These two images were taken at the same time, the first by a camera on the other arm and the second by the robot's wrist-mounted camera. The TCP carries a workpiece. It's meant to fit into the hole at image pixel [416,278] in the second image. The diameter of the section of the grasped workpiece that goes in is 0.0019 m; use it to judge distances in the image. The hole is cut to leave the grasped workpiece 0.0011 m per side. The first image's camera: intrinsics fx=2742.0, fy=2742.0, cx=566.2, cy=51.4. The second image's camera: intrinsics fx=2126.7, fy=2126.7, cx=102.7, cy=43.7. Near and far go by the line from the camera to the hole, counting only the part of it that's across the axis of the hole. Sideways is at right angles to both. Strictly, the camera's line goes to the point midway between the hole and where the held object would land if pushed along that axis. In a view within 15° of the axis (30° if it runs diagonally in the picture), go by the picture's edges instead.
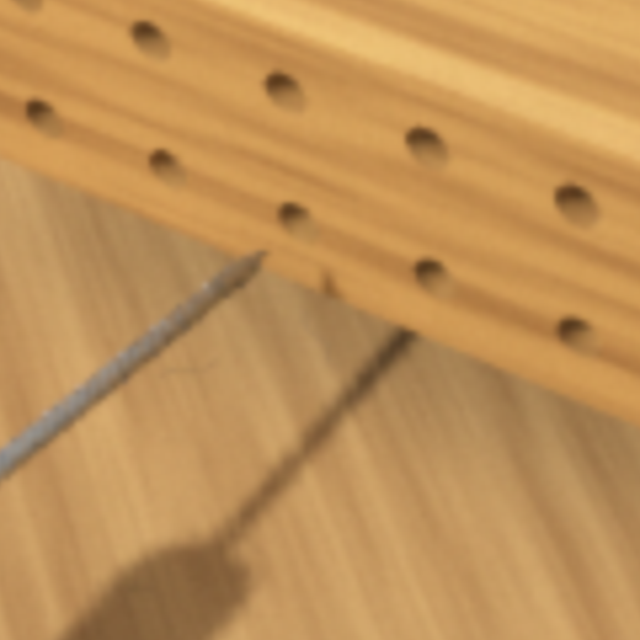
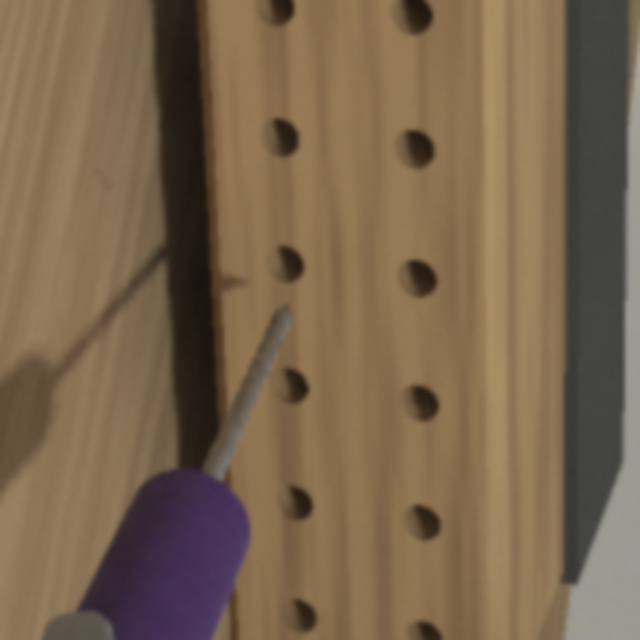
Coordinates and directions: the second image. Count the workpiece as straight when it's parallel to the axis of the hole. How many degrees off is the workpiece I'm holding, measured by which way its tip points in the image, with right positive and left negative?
-7°
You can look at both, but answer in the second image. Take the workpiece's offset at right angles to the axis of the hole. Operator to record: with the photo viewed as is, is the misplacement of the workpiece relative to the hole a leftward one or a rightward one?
Leftward
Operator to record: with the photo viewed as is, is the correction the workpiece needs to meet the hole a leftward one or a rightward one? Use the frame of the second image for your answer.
Rightward
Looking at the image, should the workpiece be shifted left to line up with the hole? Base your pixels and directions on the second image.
No
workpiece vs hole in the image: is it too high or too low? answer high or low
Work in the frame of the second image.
low
